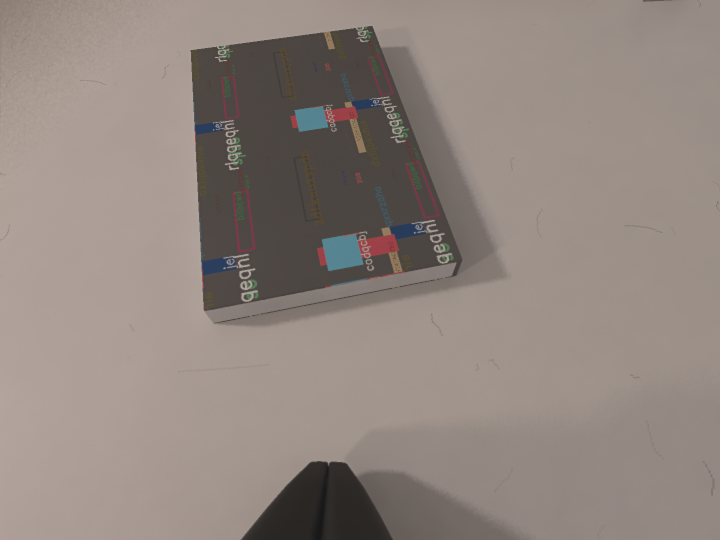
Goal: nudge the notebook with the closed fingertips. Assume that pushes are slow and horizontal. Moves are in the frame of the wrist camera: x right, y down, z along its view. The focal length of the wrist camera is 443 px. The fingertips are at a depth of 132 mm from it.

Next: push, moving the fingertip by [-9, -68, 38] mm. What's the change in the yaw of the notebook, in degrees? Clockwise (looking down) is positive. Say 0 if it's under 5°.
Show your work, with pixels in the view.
The push goes from [328, 467] to [312, 246].
In the view, it goes mostly up.
The center of mass is at [306, 149].
The push's line passes through the center of mass.
Pushing up, through the center of mass, slides it with almost no turn.
Answer: 0
